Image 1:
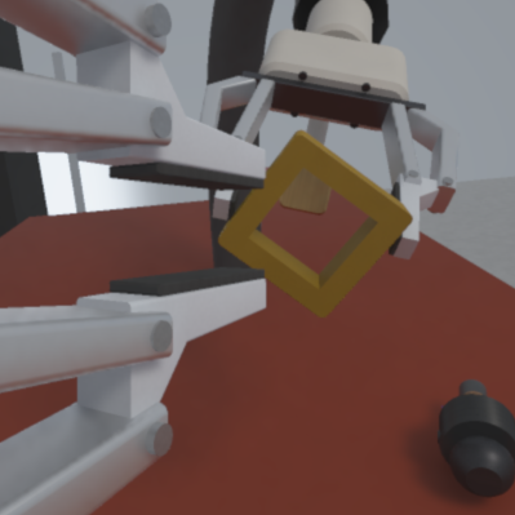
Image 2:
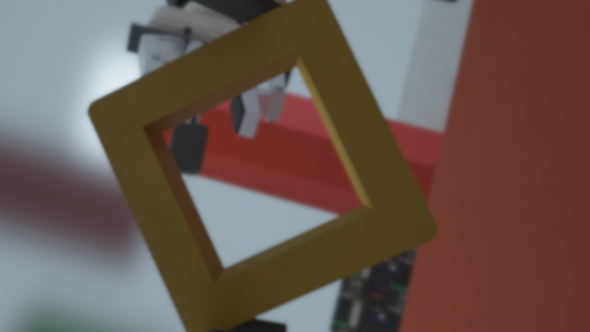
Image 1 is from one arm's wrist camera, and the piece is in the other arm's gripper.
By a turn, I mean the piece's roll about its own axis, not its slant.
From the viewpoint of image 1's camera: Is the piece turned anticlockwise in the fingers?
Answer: no
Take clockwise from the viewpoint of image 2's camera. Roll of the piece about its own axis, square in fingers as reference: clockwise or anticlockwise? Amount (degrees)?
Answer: anticlockwise, 25°
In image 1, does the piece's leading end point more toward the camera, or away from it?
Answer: toward
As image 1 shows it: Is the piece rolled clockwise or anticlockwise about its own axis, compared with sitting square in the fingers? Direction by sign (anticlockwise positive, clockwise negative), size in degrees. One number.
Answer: -25
